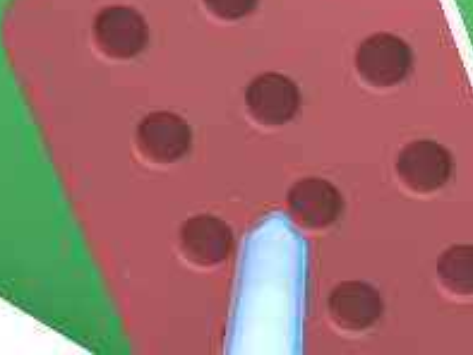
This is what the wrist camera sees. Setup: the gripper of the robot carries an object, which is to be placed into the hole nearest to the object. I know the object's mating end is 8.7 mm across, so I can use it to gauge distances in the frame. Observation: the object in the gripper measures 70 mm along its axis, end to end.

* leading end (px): (276, 218)
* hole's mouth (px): (271, 103)
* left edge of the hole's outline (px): (244, 101)
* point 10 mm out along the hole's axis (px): (270, 129)
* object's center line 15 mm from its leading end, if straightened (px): (275, 285)
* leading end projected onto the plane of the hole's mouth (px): (278, 100)
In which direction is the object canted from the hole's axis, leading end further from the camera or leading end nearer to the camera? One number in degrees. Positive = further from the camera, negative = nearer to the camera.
+1
